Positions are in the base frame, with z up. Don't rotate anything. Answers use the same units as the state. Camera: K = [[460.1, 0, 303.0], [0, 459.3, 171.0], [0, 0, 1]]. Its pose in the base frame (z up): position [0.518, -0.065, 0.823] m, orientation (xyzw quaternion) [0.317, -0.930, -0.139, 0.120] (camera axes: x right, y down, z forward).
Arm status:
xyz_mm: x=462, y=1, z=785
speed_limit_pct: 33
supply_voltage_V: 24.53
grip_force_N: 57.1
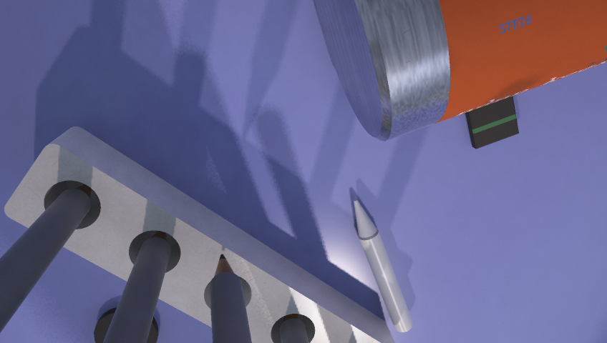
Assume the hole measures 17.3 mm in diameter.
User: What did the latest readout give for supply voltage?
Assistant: 24.53 V

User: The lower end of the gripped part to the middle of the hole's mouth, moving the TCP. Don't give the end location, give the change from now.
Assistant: x=-12, y=13, z=-1
